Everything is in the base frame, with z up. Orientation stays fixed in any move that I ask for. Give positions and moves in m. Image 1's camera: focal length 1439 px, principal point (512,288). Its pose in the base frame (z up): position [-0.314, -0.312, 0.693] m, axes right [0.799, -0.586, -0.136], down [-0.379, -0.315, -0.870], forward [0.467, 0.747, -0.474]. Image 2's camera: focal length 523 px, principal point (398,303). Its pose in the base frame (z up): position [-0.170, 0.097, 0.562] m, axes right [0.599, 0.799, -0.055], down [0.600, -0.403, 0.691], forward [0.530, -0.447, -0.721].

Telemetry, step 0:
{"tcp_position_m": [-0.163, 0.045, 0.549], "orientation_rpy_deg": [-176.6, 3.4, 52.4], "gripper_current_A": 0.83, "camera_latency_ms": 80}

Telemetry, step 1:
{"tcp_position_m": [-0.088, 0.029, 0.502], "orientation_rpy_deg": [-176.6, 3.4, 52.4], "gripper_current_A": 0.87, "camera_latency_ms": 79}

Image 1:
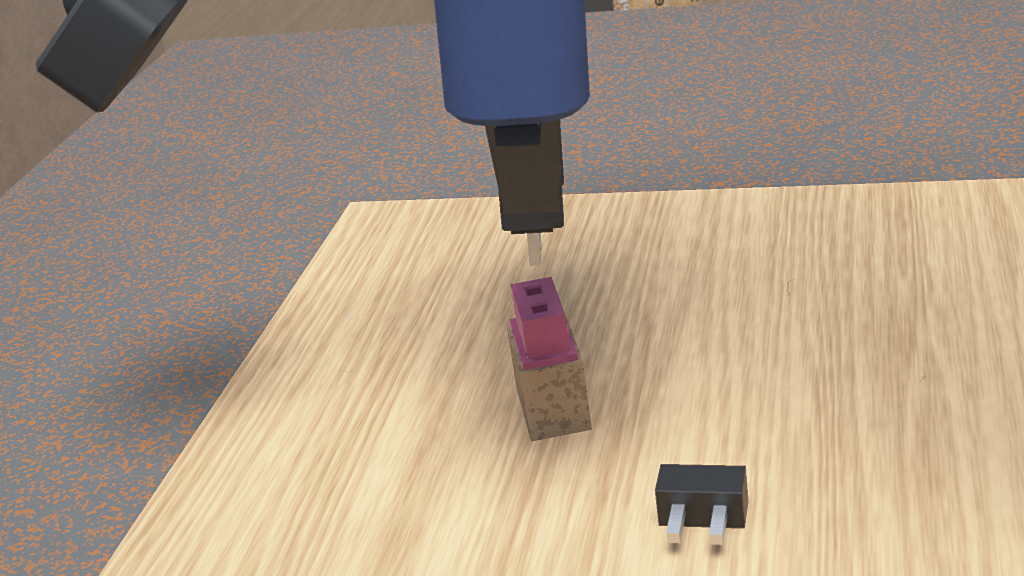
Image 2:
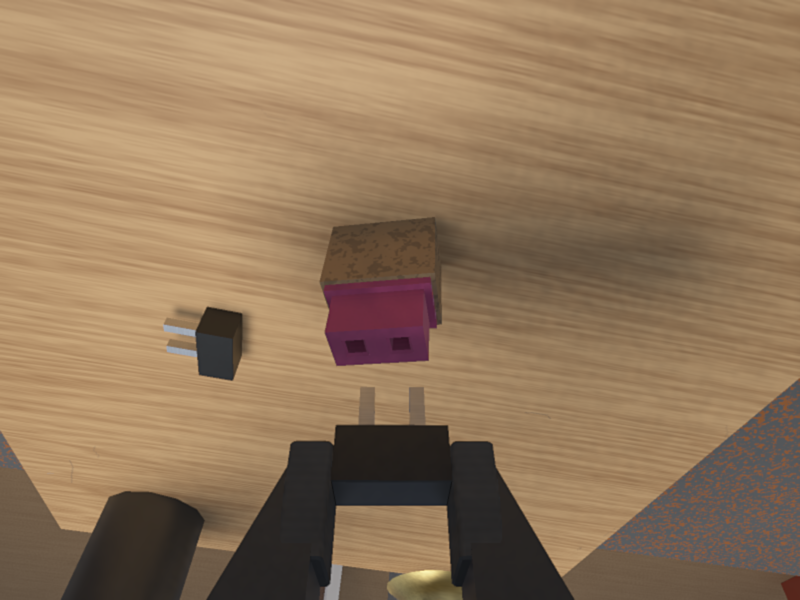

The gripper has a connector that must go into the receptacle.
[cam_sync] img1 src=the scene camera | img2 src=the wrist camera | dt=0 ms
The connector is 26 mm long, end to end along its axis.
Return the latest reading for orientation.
[-176.6, 3.4, 52.4]
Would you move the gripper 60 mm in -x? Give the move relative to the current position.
[-0.060, 0.000, 0.000]
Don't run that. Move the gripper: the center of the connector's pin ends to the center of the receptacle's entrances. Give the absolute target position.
[-0.092, 0.026, 0.489]
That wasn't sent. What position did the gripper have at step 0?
[-0.163, 0.045, 0.549]
